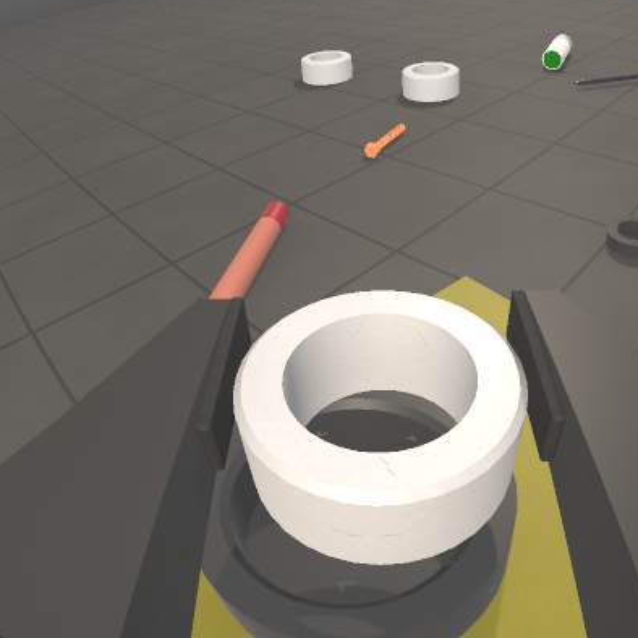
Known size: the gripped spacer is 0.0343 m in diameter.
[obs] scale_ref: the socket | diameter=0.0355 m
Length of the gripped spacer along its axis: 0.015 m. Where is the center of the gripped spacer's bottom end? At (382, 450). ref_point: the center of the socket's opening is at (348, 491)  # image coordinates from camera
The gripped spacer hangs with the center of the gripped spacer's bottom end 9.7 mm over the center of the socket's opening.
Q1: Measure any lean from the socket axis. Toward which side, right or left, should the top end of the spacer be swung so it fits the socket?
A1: left
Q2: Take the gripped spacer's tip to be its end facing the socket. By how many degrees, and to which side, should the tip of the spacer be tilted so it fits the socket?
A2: 3° to the right
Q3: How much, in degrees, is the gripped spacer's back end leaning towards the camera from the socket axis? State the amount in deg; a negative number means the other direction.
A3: 1
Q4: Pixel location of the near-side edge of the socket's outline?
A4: (363, 599)
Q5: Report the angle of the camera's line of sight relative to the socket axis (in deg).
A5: 34
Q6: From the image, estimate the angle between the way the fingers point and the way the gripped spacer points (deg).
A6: 90
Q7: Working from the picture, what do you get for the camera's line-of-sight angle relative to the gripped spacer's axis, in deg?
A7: 36
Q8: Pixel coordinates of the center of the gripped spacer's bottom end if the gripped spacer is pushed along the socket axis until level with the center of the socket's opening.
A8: (386, 490)
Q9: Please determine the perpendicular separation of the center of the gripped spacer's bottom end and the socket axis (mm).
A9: 5.5
